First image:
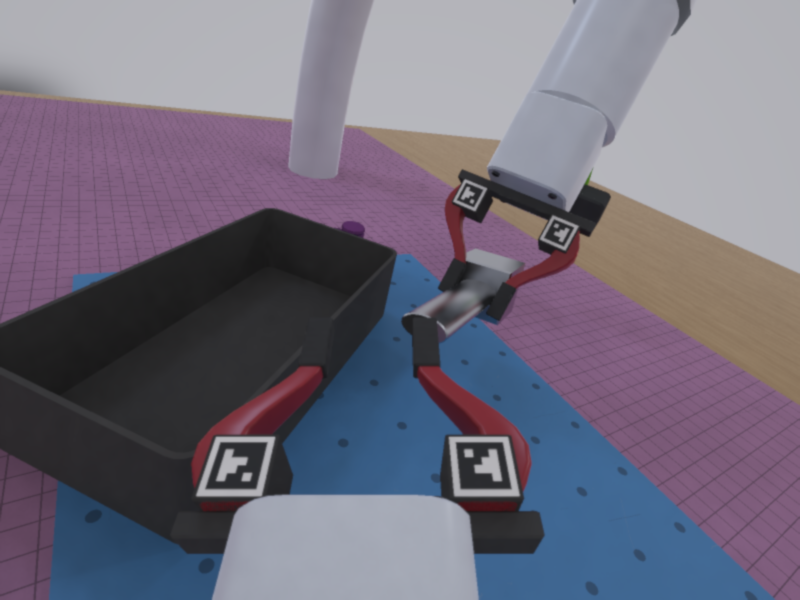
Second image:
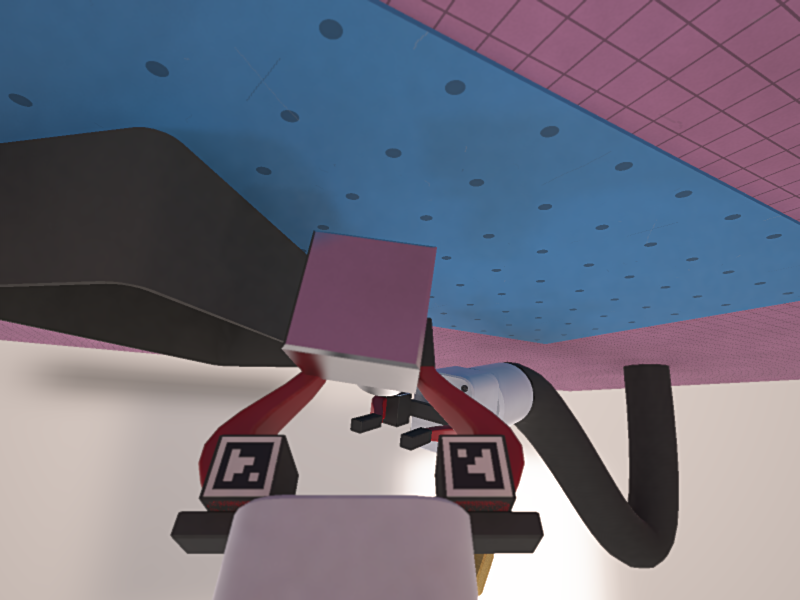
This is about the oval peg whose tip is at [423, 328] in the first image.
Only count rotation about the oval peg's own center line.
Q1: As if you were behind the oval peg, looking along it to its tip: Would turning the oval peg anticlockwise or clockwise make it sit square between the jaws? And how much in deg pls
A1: 9° anticlockwise
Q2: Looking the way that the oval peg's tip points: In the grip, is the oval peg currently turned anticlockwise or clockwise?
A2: Clockwise
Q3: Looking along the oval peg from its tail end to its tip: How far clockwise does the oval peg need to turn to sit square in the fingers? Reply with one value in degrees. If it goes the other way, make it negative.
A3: -9
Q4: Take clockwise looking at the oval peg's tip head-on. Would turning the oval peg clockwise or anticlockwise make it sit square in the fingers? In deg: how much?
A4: 9° clockwise
